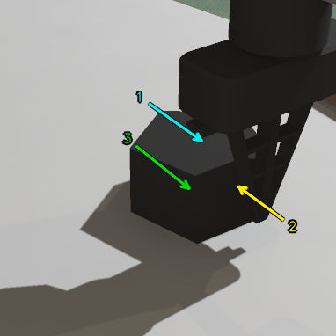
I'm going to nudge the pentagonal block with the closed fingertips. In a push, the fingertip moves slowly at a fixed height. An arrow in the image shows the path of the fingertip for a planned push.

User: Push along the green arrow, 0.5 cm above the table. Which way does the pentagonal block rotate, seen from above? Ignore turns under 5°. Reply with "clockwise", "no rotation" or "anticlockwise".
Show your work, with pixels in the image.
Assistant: The push goes from [136, 146] to [188, 188].
In the image, it goes mostly right.
The center of mass is at [198, 171]. Projected to the push's height, it's at [197, 195].
The push's line passes through the center of mass.
Pushing right, through the center of mass, slides it with almost no turn.
Answer: no rotation
